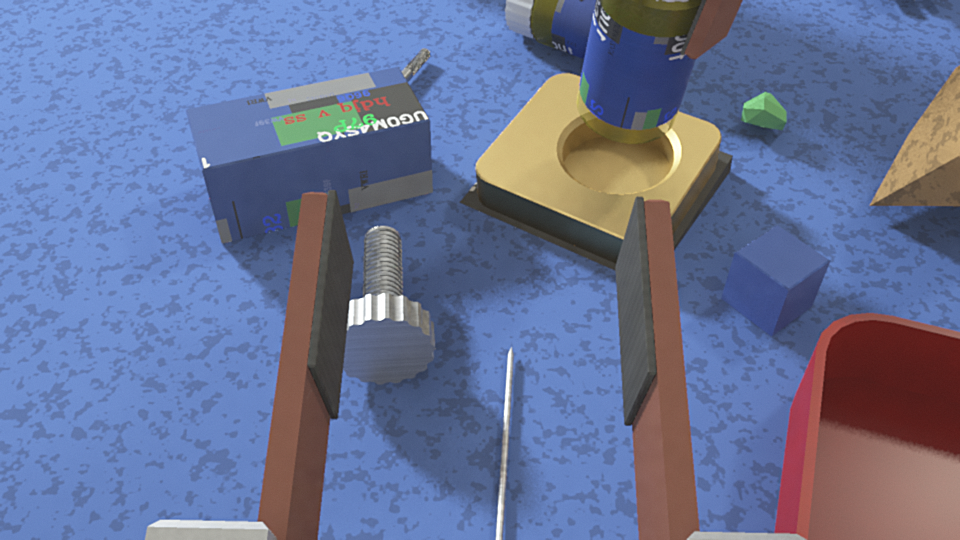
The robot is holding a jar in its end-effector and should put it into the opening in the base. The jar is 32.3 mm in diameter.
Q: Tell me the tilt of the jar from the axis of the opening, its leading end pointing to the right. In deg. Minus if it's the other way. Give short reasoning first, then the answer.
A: Leading end at (625, 110)
30 mm back along its center line: (644, 38)
If it were straight, that would be at (631, 34)
The difference has a component of 12.8 px to the right
At about 3.42 px/mm, that's 12.8 / 3.42 = 3.7 mm
Its tail end leans asin(3.7 / 30) = 7° that way, so its leading end points to the left
Answer: -7
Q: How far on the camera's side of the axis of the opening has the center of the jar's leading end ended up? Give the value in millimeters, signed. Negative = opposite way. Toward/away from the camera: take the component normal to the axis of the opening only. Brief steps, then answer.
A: Leading end at (625, 110), opening at (618, 148)
Gap along the axis ≈ 19.5 mm
Pushed straight in, it lands at (621, 153)
Its miss has a component of 4.7 px nearer to the camera
Scale that way ≈ 2.07 px/mm
Offset = 4.7 / 2.07 = 2.3 mm
Answer: 2.3
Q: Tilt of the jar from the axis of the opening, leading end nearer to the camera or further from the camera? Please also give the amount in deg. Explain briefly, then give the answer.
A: If it were straight, the jar would be seen about 48° from end-on
It's seen about 45° from end-on
Its tail end leans 48 - 45 = 3° nearer to the camera, so its leading end points further from the camera
Answer: 3 degrees further
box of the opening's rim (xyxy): [562, 111, 675, 189]
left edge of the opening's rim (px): (562, 145)
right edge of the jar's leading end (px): (668, 116)
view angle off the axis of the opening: 46 degrees
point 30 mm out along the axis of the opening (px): (623, 80)
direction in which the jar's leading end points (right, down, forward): [-0.06, 0.56, 0.83]
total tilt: 8 degrees
